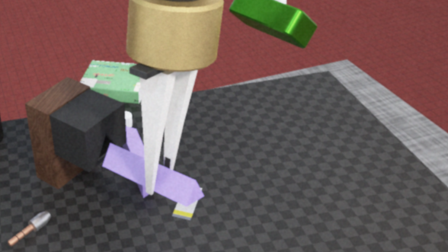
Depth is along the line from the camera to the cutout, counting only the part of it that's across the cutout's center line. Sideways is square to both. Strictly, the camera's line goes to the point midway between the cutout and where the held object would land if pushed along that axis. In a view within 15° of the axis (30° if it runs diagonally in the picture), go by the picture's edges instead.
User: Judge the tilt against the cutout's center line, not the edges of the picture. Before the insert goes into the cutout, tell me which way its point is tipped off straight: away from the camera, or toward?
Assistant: Away
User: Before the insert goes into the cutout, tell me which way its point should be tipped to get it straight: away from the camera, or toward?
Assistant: Toward
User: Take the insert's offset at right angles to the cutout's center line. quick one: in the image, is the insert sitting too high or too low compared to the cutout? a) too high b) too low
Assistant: b
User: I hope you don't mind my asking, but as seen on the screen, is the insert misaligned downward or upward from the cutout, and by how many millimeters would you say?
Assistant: Downward, 6.4 mm
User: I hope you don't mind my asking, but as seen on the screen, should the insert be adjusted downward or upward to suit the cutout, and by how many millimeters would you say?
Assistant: Upward, 6.4 mm
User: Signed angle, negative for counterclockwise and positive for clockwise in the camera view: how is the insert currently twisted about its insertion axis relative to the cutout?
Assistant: 9°
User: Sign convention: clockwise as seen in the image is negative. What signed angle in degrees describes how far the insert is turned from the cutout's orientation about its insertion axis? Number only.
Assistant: -9
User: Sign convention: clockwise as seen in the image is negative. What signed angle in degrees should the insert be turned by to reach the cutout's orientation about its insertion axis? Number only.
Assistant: 9
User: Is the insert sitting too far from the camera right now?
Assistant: No
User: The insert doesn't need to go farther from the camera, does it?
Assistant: Yes, it does.
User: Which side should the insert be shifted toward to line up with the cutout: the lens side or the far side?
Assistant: the far side
